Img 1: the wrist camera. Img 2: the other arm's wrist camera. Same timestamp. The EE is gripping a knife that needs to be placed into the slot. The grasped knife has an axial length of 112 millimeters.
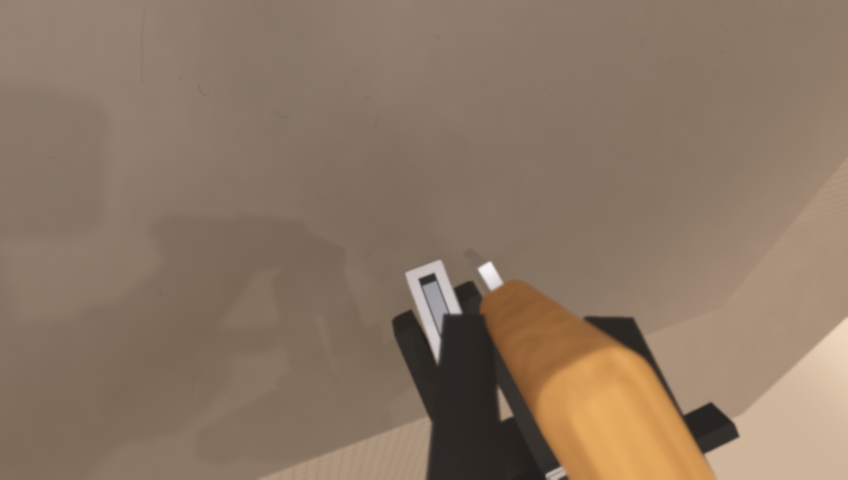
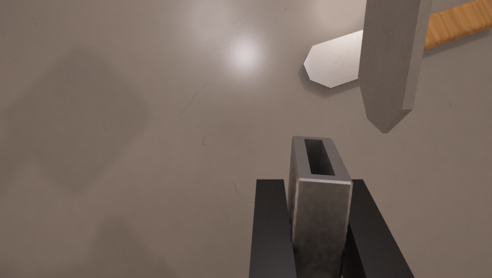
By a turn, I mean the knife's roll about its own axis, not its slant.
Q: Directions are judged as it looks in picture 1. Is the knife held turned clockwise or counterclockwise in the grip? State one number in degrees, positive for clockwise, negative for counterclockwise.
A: -32
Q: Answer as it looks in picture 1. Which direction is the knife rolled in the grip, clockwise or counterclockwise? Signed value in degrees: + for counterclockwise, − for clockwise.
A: 32
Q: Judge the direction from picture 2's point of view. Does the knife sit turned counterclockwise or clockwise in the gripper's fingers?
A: counterclockwise
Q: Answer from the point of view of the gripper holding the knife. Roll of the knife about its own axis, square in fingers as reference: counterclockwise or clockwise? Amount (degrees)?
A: 32° counterclockwise
